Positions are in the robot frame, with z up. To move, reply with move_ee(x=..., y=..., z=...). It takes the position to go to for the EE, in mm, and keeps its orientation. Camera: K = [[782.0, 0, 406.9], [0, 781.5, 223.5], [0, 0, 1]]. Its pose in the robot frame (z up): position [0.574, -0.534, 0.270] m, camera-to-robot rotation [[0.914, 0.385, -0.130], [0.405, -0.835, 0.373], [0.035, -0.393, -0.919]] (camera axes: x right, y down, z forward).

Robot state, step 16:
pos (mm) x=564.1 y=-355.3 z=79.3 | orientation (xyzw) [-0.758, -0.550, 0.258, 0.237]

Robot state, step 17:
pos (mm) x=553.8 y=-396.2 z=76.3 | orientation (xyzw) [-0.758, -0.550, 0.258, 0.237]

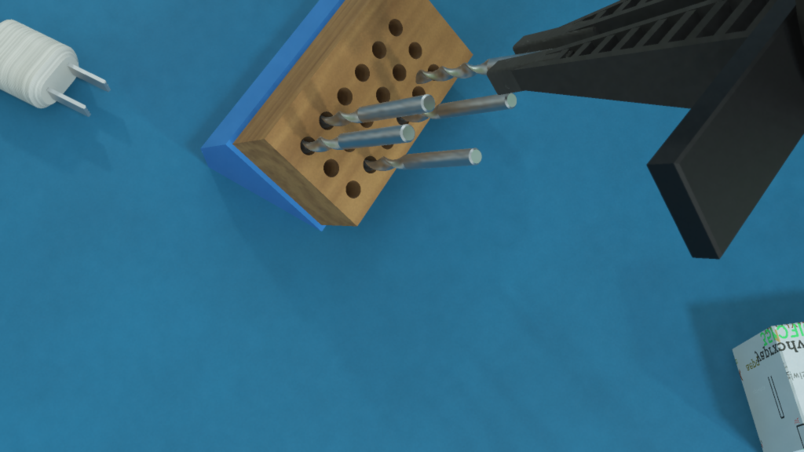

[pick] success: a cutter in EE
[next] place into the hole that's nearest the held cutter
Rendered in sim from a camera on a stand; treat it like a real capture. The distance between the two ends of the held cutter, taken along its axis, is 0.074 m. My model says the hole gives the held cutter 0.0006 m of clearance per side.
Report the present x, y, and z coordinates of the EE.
x=553.8 y=-396.2 z=76.3

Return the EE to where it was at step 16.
move_ee(x=564.1, y=-355.3, z=79.3)
